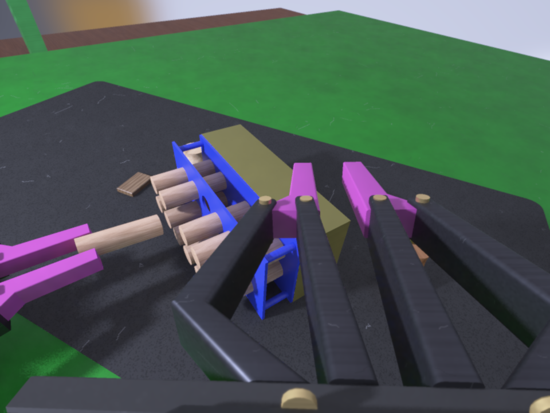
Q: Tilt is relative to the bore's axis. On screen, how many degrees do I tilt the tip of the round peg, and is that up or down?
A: 3°, up
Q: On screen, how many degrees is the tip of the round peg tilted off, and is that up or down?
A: 3°, down
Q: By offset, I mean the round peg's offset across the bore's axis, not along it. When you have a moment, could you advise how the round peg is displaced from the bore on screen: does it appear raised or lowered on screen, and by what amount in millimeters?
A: Lowered, 1.7 mm
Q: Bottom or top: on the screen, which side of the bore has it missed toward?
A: bottom
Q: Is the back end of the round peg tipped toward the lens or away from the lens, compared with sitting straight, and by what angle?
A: Toward the lens, 5°
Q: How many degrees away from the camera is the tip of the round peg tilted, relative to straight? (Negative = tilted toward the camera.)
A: 5°
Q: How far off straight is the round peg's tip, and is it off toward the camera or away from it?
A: 5°, away from the camera
